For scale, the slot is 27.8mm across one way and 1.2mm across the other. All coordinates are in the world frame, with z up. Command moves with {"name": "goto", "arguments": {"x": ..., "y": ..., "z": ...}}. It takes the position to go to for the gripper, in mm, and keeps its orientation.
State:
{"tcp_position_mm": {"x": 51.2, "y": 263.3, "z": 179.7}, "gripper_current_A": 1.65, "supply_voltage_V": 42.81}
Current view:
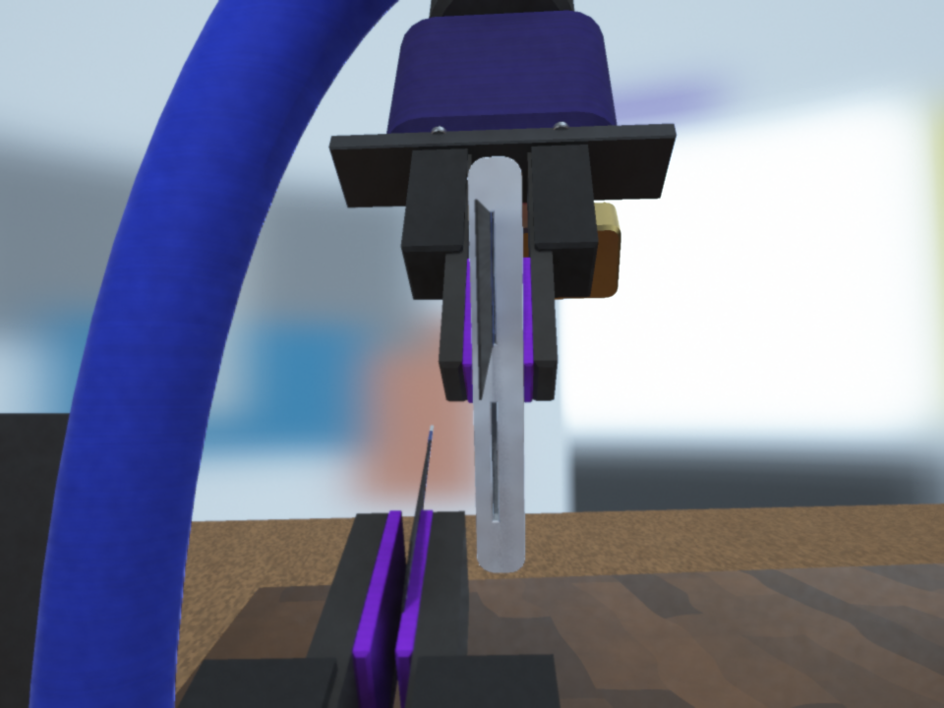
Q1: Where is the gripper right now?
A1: {"x": 51.2, "y": 263.3, "z": 179.7}
